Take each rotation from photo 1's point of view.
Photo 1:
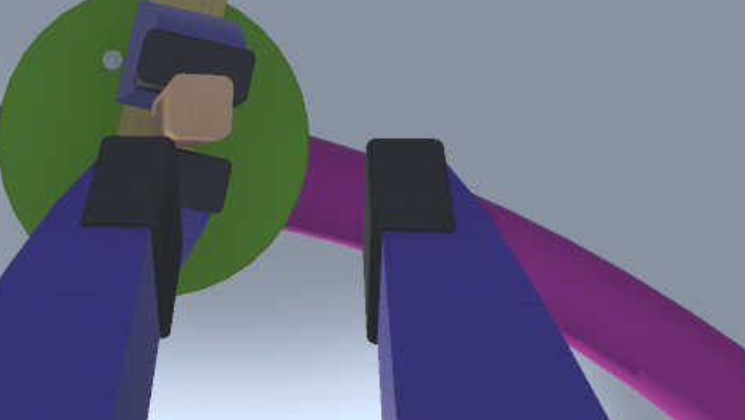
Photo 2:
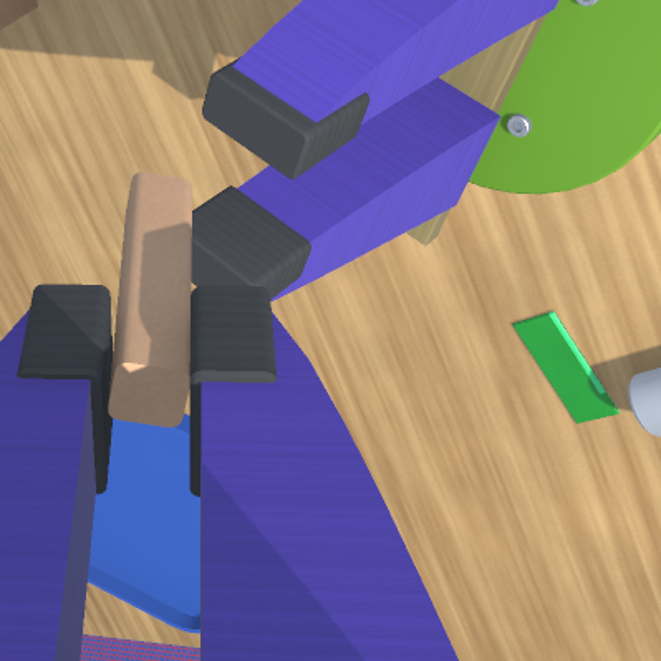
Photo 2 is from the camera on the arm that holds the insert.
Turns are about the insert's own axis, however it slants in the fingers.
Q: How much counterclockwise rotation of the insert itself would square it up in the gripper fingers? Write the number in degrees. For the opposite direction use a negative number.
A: -10
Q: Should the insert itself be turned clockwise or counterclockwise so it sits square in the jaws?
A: clockwise
